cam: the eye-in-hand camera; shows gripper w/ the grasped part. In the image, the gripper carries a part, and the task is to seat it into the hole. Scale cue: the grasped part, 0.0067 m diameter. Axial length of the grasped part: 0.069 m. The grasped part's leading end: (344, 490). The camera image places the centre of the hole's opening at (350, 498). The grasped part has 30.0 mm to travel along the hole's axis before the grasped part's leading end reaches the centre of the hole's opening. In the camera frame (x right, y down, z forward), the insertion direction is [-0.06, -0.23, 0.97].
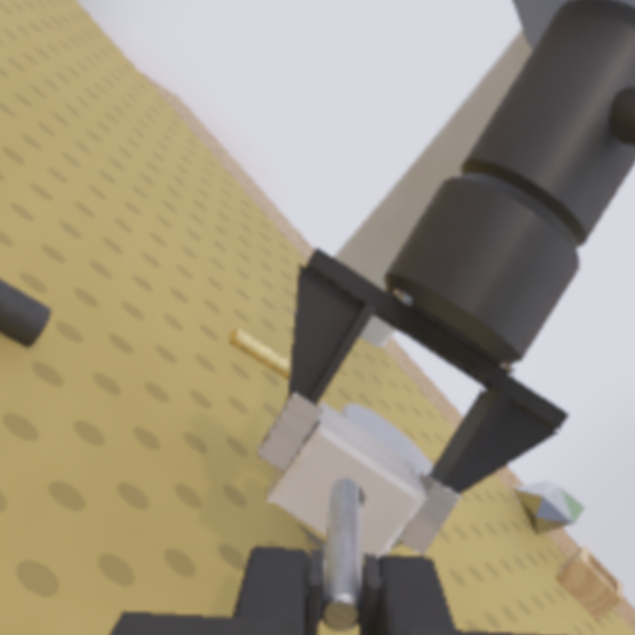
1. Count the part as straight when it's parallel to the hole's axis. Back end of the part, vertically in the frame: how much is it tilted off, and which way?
2.1°, down

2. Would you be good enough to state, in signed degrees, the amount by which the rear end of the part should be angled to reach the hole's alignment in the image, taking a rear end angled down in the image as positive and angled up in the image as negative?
-2.1°

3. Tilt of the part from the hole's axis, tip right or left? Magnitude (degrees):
right, 1.4°

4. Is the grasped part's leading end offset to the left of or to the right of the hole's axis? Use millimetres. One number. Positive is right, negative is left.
-1.9

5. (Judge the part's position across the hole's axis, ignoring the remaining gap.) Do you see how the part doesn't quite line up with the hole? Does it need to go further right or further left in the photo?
It needs to go further right.

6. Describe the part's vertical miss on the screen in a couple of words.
Too far up

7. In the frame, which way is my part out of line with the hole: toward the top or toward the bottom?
top

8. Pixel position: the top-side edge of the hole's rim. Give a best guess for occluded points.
(350, 484)

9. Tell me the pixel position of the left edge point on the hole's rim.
(335, 499)

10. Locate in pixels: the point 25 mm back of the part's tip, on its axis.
(343, 525)

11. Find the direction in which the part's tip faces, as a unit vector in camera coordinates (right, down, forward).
[-0.04, -0.26, 0.96]

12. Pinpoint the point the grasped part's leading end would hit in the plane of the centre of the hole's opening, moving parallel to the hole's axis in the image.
(343, 462)
